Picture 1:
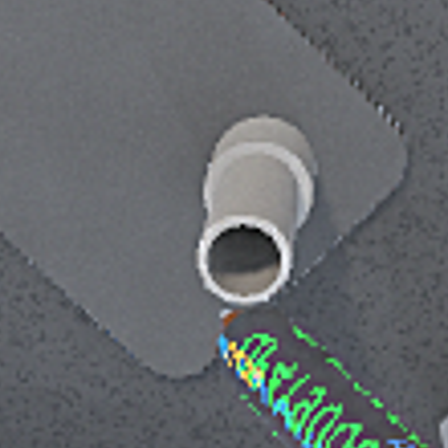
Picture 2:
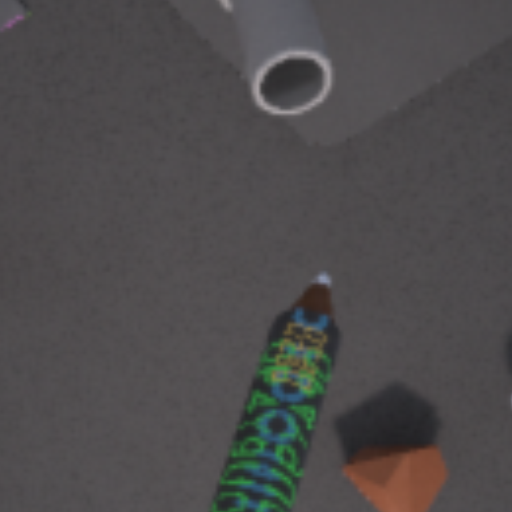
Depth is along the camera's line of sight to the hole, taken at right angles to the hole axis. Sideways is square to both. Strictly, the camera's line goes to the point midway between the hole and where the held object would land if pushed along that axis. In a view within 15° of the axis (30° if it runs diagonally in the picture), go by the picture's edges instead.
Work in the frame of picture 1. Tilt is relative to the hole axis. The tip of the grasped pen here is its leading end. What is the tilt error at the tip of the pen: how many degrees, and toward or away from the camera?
7° away from the camera
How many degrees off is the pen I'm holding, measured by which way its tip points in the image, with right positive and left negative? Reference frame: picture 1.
-21°
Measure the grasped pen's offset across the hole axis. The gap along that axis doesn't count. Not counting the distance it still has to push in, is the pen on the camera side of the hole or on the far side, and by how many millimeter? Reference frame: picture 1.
On the camera side, 6.8 mm.
